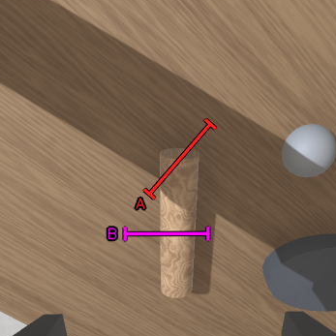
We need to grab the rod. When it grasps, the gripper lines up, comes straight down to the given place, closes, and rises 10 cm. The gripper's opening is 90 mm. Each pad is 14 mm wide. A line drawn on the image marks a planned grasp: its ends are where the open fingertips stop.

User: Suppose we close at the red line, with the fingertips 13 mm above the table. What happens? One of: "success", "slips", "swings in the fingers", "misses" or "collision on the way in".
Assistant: slips
